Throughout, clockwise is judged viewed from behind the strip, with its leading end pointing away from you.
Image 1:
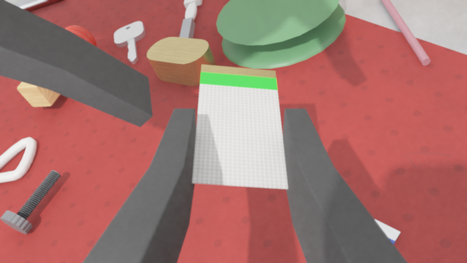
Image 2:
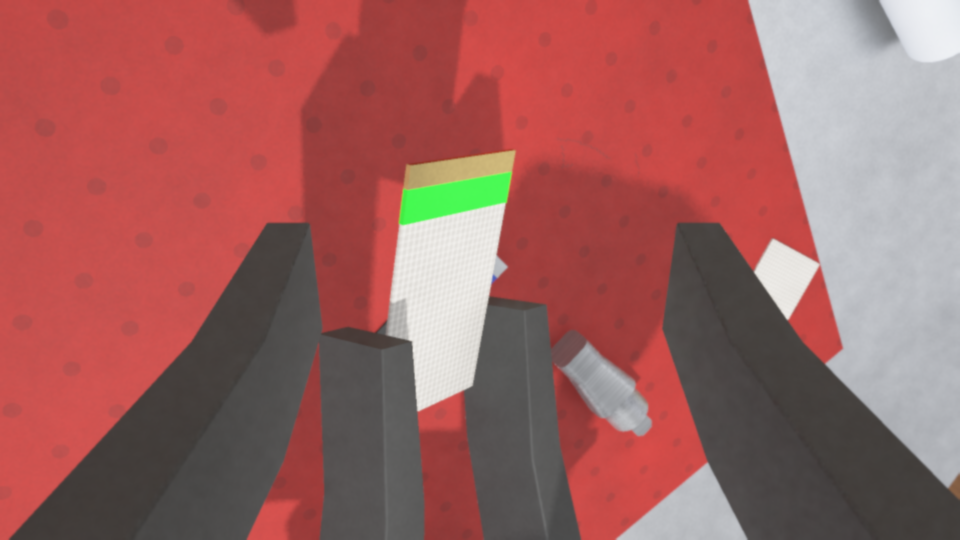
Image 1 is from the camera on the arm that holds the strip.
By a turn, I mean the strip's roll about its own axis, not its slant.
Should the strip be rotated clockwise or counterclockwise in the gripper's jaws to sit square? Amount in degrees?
Counterclockwise, 7 degrees
